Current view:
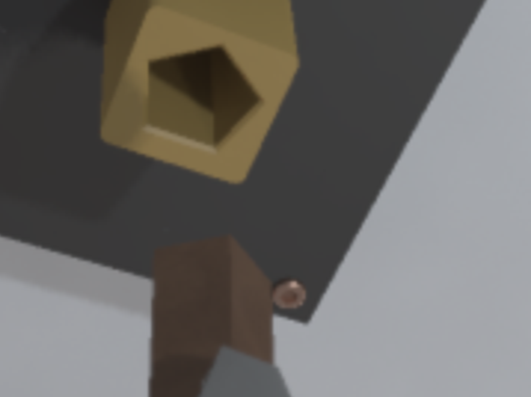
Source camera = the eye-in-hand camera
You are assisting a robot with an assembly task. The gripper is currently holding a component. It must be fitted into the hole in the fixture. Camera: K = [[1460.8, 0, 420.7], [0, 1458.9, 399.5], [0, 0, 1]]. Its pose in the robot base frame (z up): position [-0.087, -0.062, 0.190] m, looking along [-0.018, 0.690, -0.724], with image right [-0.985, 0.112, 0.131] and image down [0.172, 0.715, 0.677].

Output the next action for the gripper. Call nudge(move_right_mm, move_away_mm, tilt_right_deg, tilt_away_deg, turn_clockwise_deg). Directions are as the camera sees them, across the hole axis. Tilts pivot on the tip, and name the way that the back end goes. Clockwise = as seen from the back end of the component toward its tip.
nudge(-0.1, -1.8, 2, -5, 0)
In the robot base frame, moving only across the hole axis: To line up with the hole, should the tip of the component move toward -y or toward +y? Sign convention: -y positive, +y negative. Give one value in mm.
1.8
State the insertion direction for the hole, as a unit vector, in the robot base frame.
[0.00, 0.00, -1.00]
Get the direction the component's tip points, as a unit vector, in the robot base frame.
[-0.04, -0.08, -1.00]
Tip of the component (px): (206, 279)
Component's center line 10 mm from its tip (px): (206, 353)
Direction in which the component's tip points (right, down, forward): [-0.10, -0.74, 0.67]
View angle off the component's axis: 43°
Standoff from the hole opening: 30.3 mm
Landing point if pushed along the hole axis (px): (199, 113)
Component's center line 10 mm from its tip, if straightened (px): (209, 346)
